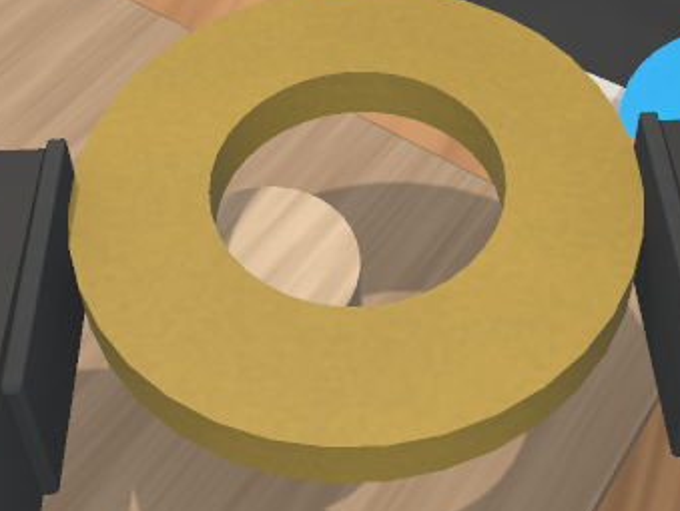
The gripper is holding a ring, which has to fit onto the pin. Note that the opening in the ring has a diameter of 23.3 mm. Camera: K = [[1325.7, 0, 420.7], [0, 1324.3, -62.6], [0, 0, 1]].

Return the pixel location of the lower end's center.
(359, 219)
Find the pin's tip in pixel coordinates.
(261, 265)
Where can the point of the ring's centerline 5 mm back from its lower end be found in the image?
(358, 180)
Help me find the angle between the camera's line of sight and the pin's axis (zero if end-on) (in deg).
35.8°
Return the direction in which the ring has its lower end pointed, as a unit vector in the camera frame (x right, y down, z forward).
[-0.01, 0.76, 0.65]
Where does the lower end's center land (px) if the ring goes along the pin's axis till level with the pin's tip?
(360, 231)
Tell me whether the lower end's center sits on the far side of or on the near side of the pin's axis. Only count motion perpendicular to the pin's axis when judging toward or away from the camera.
Far side
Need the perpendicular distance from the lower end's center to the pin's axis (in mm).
8 mm
